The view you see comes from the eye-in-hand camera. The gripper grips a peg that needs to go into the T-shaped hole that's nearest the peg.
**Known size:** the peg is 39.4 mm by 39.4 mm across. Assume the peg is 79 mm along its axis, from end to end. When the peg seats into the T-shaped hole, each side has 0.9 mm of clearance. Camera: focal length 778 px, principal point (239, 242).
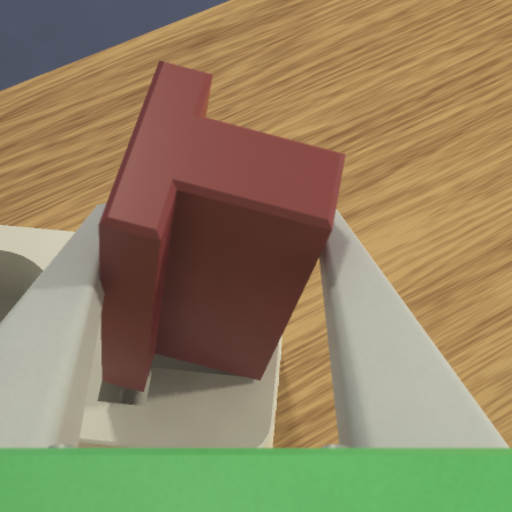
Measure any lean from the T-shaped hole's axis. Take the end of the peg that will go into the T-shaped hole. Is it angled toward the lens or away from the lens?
Away from the lens
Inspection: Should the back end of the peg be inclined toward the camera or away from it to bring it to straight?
The back end should be inclined 4° away from the camera.
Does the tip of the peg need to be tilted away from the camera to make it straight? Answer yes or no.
no
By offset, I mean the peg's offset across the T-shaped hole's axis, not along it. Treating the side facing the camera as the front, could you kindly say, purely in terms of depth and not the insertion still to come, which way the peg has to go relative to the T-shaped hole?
Toward the back
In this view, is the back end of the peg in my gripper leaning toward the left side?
No
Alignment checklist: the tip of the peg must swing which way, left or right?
right
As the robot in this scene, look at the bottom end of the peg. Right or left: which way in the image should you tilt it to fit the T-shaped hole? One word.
right
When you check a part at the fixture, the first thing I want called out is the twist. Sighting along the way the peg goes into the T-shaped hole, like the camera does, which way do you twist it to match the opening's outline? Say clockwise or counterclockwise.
counterclockwise
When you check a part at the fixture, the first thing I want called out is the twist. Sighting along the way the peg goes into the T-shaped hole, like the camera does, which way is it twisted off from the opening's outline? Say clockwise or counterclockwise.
clockwise
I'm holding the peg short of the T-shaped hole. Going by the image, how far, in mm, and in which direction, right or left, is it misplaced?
2.2 mm, right
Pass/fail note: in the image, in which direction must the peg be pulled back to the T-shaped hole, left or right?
Left
